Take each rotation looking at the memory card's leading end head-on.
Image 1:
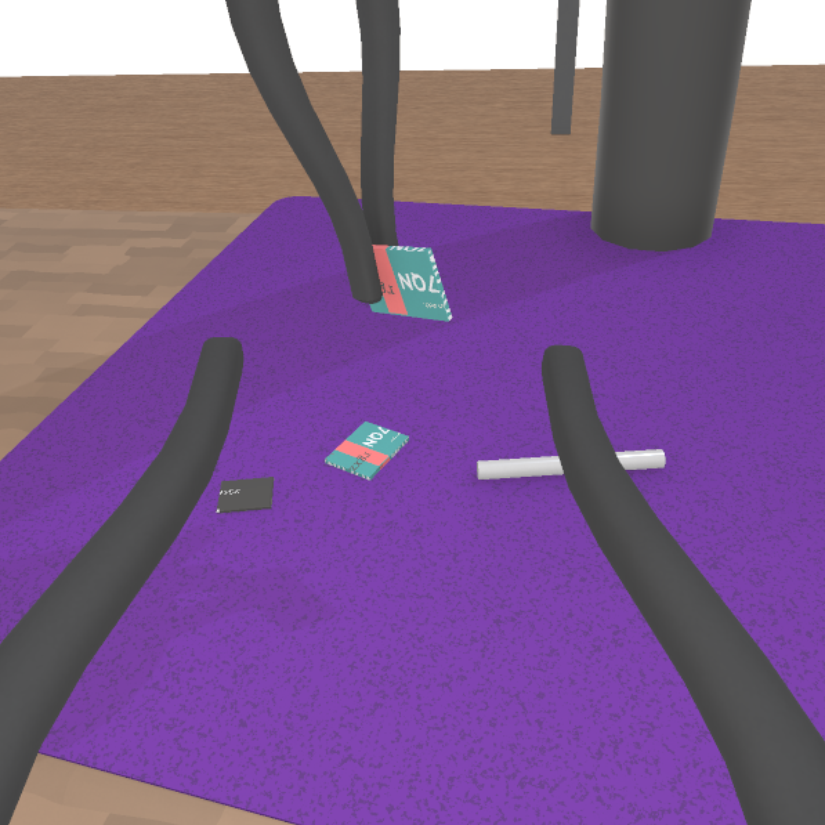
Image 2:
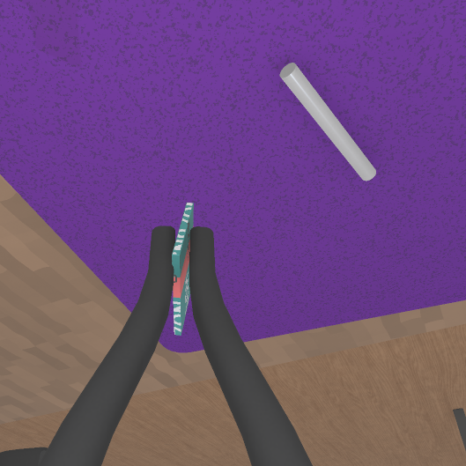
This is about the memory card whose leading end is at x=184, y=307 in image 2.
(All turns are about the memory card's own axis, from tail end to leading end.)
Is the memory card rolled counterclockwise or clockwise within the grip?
Counterclockwise
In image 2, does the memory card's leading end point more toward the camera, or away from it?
Away
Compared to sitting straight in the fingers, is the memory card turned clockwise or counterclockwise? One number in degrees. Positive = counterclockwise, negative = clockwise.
8.7
